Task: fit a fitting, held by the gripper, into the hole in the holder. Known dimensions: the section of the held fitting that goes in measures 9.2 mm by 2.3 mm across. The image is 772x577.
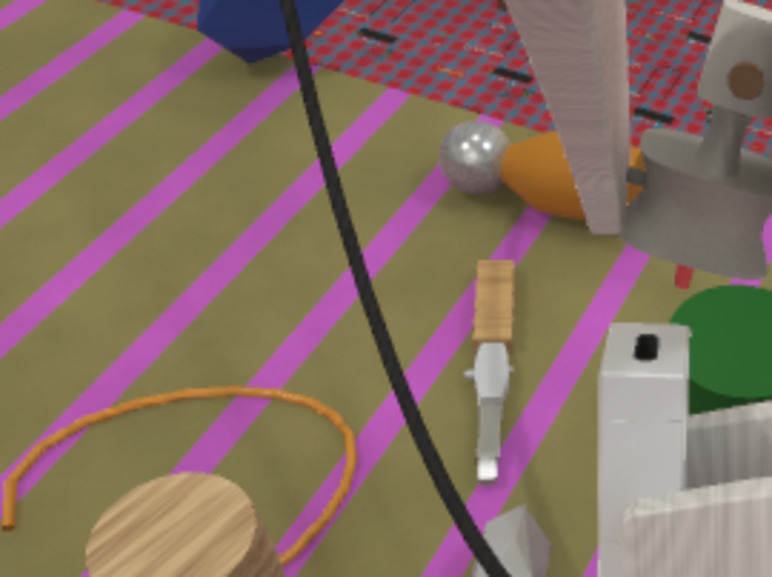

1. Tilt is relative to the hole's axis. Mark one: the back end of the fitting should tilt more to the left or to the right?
left

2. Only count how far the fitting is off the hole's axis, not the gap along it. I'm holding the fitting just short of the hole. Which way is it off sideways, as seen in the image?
Right.

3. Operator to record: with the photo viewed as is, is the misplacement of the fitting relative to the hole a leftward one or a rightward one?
Rightward

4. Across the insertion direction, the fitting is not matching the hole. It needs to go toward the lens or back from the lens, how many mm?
Toward the lens, 4.8 mm.

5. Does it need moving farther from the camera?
No.
